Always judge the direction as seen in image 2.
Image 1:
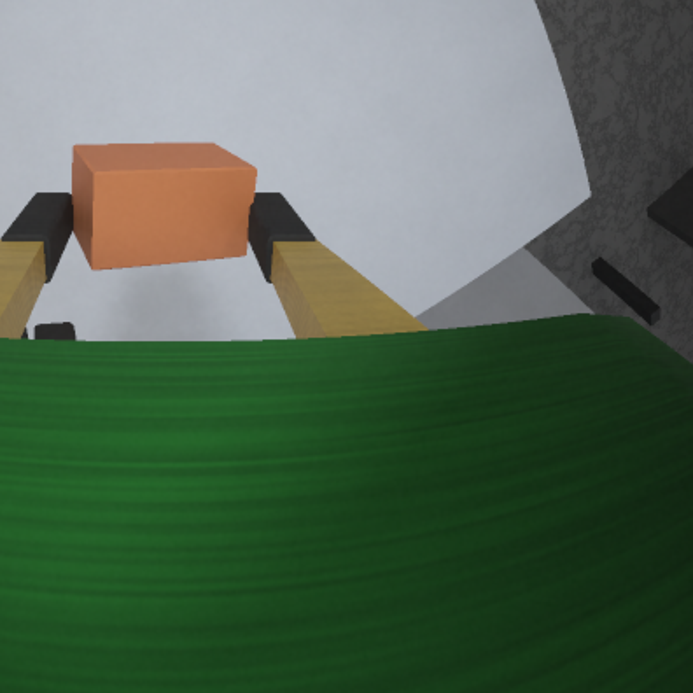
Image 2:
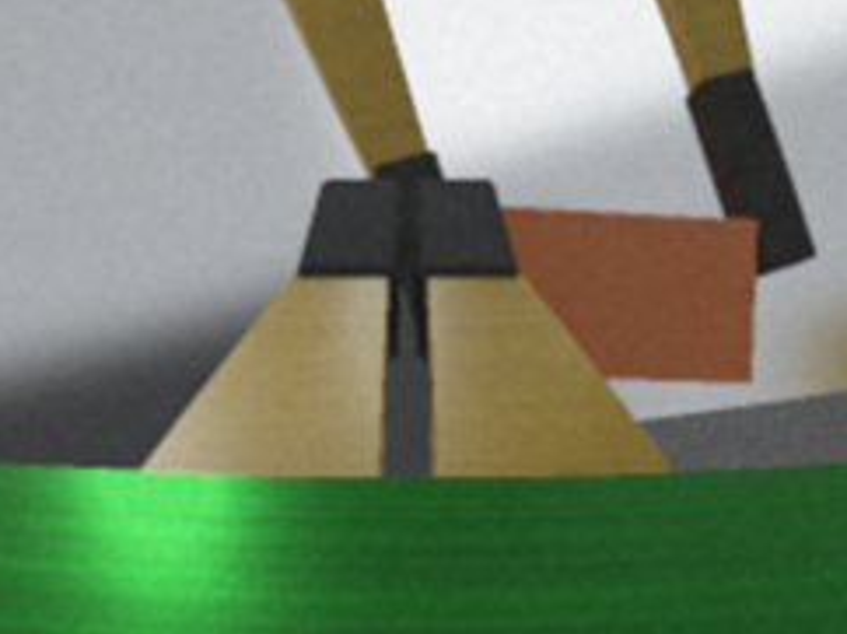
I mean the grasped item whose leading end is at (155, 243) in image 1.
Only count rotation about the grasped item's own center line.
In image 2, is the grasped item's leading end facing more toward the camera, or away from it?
toward

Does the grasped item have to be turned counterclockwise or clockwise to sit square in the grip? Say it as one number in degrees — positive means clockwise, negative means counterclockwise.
-19
